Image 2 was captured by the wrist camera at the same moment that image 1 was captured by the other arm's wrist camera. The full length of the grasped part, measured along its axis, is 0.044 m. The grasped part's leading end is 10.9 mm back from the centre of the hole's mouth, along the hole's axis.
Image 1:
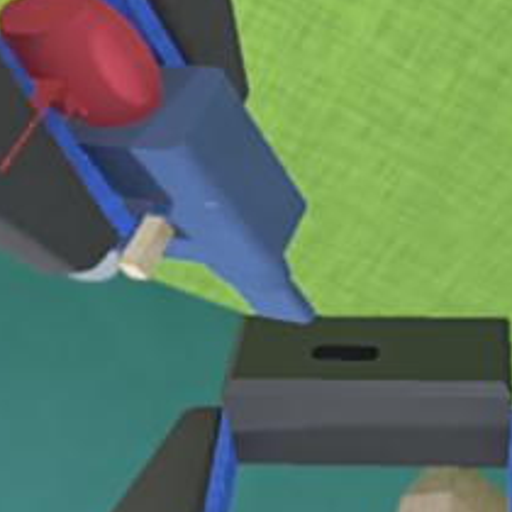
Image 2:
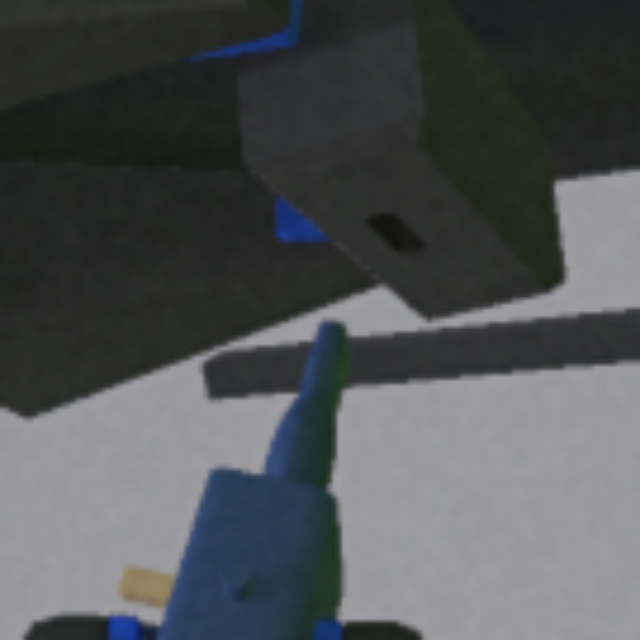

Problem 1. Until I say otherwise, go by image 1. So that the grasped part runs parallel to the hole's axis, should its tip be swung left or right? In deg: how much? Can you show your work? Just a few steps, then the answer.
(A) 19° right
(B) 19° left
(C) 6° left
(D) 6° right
Tip at (285, 311)
30 mm back along its center line: (143, 135)
If it were straight, that would be at (245, 78)
The difference has a component of 106.8 px left
At about 11.04 px/mm, that's 106.8 / 11.04 = 9.7 mm
Its back end leans asin(9.7 / 30) = 19° that way, so its tip points right
Answer: B
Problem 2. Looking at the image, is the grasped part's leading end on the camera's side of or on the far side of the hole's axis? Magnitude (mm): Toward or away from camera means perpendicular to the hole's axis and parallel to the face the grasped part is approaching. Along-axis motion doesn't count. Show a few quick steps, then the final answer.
Image 1: tip at (285, 311), hole at (345, 352)
Image 2: tip at (334, 346), hole at (396, 234)
Let g be the gap along the axis, d the offset away from image 1's camera, and s the offset to the right in image 1
s ≈ -6.6 mm
In image 1 it looks 5.6 mm out along the axis: 0.71 g + 0.71 d + 0.03 s = 5.6
In image 2 it looks 8.2 mm out along the axis: 0.91 g - 0.21 d + 0.35 s = 8.2
Solving: g = 10.9 mm, d = -2.7 mm
Answer: camera's side, 2.7 mm
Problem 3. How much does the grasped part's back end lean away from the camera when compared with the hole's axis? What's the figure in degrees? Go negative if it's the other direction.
-10
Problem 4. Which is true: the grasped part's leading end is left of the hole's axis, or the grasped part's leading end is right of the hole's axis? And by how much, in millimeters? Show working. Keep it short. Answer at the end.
Tip at (285, 311), hole at (345, 352)
Gap along the axis ≈ 10.9 mm
Pushed straight in, it lands at (296, 374)
Its miss has a component of 51.6 px left
Scale that way ≈ 7.79 px/mm
Offset = 51.6 / 7.79 = 6.6 mm
Answer: left, 6.6 mm
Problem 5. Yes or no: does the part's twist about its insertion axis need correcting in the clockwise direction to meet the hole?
No
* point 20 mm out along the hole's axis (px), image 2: (420, 463)
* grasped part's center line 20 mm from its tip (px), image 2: (269, 574)
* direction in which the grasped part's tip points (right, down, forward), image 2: [0.23, -0.87, 0.44]
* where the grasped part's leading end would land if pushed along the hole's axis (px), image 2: (323, 220)
